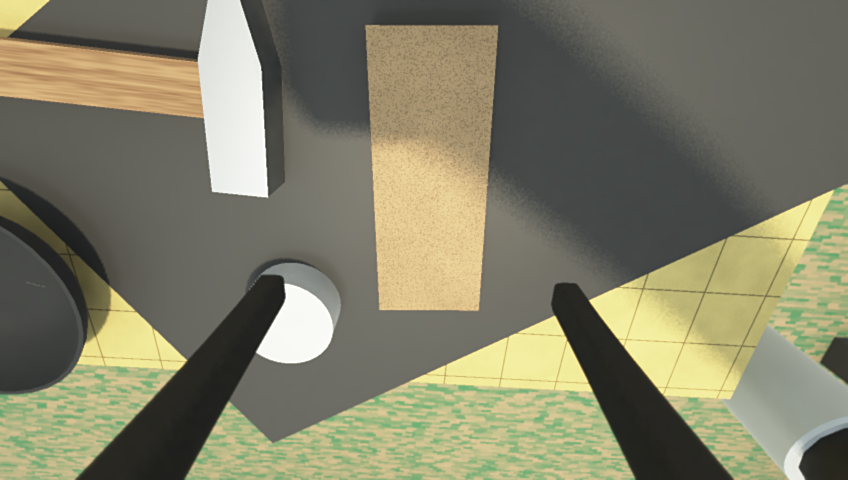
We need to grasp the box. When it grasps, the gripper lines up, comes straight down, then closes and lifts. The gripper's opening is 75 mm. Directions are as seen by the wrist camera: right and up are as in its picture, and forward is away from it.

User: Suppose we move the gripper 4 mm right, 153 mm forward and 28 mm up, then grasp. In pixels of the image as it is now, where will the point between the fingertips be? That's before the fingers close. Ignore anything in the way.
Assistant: (428, 219)

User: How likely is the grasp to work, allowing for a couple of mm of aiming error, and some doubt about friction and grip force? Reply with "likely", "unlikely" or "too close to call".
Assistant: likely

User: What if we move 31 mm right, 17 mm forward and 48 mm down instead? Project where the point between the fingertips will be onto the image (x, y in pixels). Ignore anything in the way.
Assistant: (517, 433)

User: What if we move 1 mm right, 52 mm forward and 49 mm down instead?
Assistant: (424, 394)

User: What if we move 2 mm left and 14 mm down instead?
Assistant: (411, 342)

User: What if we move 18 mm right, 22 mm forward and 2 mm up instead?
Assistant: (474, 277)
